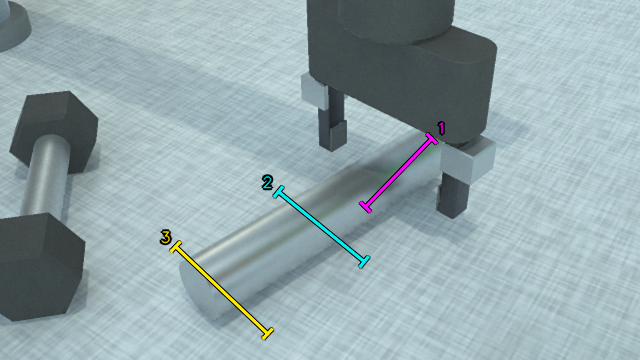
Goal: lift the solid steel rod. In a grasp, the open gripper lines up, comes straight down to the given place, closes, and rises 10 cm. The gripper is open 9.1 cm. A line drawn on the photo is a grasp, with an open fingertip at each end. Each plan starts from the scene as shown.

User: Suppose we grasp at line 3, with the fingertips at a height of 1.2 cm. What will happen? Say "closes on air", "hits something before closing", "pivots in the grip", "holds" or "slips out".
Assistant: pivots in the grip

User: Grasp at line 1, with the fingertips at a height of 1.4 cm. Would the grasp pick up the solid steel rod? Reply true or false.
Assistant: false
